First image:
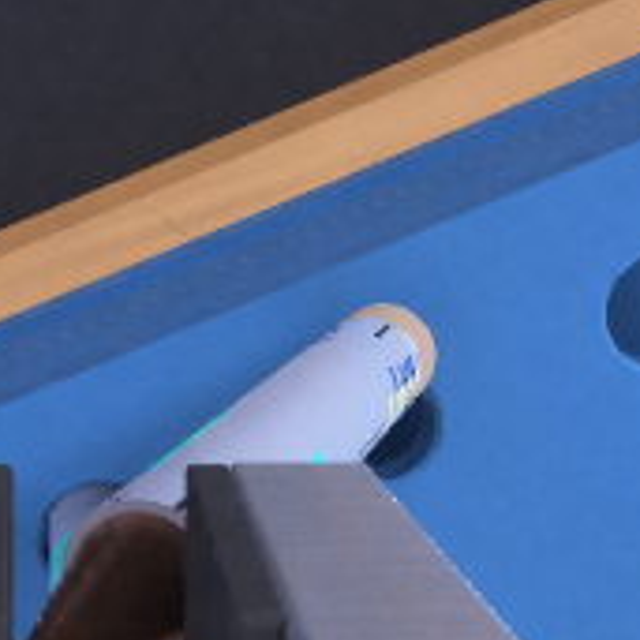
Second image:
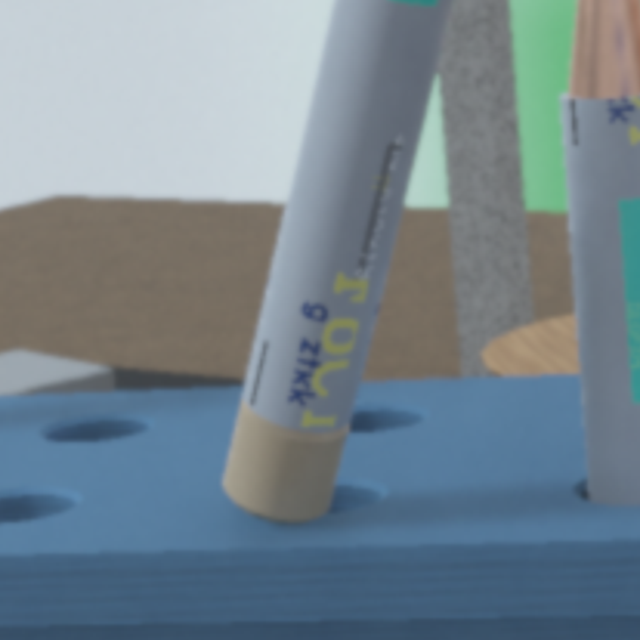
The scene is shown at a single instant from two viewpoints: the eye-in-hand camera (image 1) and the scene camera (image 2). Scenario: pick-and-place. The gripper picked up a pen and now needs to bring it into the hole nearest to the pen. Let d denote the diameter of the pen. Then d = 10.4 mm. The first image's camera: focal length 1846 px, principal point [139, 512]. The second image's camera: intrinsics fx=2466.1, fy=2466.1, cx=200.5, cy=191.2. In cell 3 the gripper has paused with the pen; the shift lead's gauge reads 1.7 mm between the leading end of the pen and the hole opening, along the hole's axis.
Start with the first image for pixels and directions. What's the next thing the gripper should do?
Tilt the pen's tail end 21° to the right, pivoting on its leading end. Shift the pen 8.1 mm toward the bottom of the picture. Then push it straight in.
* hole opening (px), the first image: [380, 427]
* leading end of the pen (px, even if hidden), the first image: [385, 353]
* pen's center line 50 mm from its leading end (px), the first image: [264, 467]
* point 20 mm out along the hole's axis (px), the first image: [419, 479]
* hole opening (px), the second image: [320, 495]
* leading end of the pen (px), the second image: [274, 501]
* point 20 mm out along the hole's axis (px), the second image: [303, 295]
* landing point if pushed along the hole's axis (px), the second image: [276, 518]
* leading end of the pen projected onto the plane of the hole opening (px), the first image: [382, 350]
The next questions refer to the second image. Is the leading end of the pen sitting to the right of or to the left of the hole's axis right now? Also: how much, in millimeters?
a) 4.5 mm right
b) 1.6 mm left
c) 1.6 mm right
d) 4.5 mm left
d
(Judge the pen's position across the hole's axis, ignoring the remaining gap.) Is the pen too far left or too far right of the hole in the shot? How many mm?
Left, 4.5 mm
